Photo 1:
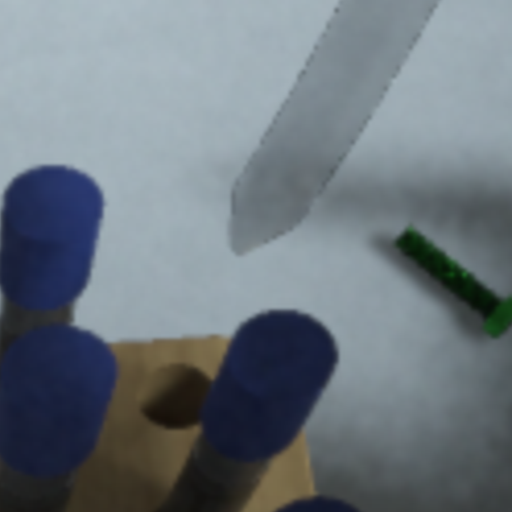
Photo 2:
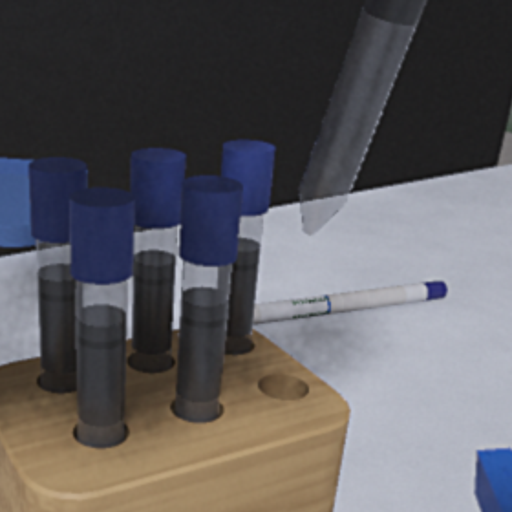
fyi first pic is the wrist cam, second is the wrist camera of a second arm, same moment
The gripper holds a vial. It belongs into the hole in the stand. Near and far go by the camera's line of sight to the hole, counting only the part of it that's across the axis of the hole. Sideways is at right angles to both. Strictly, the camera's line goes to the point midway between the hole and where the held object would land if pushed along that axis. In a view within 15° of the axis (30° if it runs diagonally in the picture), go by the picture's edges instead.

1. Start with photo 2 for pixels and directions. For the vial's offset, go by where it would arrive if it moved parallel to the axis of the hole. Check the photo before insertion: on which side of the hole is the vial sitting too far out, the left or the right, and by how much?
The right, 1.1 mm
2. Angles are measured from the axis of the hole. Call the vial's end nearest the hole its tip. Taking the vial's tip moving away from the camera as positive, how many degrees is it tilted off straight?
10°
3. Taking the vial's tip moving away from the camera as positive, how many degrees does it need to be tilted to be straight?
-10°
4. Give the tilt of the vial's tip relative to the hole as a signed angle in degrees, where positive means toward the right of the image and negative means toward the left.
-12°
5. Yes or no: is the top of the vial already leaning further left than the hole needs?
no
